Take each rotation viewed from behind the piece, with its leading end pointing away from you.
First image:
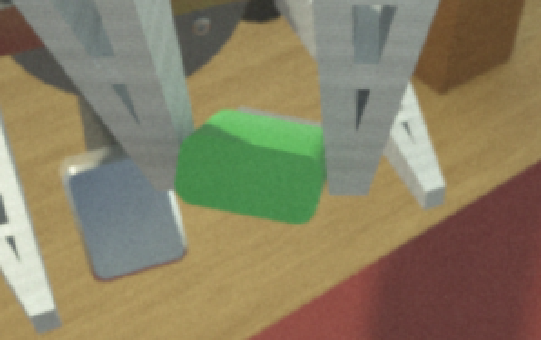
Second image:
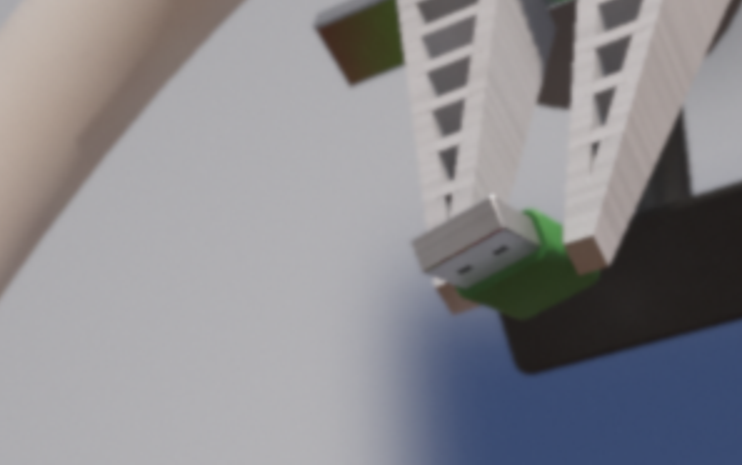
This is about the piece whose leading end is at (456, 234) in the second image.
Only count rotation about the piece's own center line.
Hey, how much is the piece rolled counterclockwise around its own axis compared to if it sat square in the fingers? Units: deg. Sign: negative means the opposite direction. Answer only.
-9.8
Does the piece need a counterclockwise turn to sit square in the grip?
yes
